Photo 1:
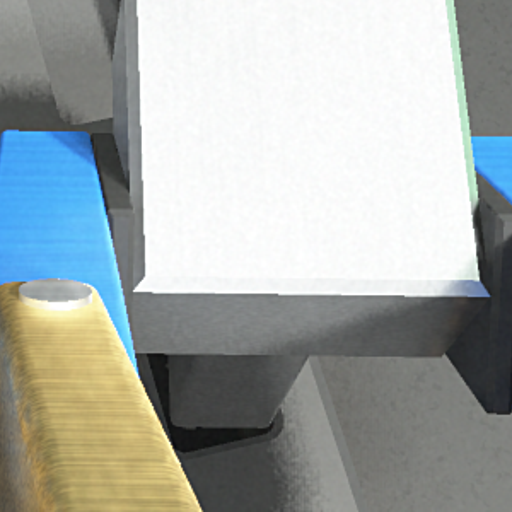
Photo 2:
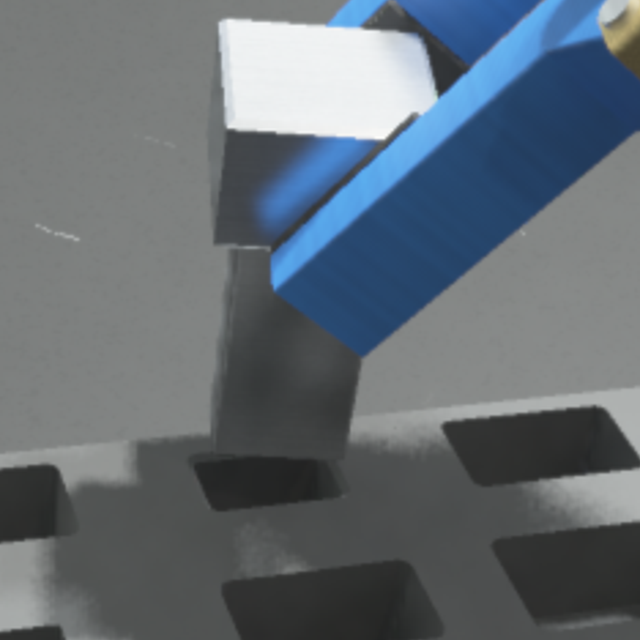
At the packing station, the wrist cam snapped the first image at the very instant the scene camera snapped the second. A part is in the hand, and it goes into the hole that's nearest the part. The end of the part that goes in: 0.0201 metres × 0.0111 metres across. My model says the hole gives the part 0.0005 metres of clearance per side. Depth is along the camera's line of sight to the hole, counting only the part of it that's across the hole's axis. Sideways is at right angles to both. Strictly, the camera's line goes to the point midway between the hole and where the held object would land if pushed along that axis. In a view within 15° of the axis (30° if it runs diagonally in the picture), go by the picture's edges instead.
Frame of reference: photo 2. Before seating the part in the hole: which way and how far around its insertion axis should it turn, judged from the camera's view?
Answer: counterclockwise 14°

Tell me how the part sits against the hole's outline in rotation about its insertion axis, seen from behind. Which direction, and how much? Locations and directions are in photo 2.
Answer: Clockwise, 14 degrees

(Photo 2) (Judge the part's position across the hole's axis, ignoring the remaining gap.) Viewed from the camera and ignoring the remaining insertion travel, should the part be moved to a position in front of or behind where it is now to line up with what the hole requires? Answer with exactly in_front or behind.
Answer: in_front

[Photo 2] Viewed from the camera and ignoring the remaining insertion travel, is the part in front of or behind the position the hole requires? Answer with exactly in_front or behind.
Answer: behind
